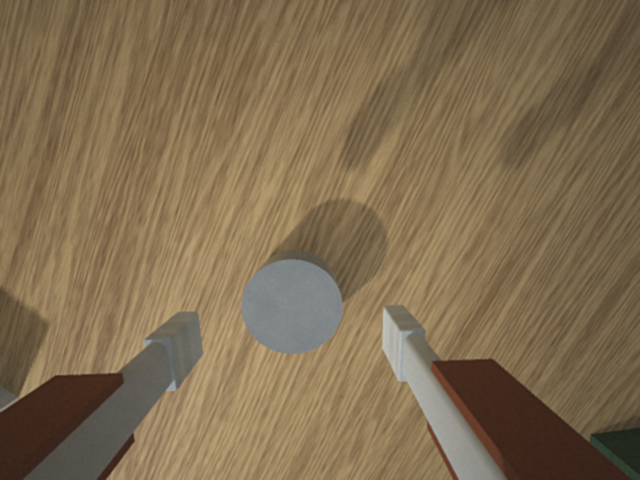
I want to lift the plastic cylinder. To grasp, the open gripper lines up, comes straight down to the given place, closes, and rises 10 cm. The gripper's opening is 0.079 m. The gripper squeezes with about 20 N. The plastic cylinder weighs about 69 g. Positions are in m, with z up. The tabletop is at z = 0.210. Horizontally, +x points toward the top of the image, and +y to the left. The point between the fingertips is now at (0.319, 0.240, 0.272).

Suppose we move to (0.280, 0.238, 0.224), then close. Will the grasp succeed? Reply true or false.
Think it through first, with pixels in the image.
Open fingertips: (245, 343) and (361, 339)
Their height above the table: 0.014 m
Way in: clear.
The fingers overlap it by 0.012 m from their tips.
They meet a corner or a slope.
That's too steep for friction to hold.
Answer: false

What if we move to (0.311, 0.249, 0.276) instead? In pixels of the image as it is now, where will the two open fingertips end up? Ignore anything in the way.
(178, 355) and (365, 348)

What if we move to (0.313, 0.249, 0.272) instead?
(183, 346) and (363, 339)
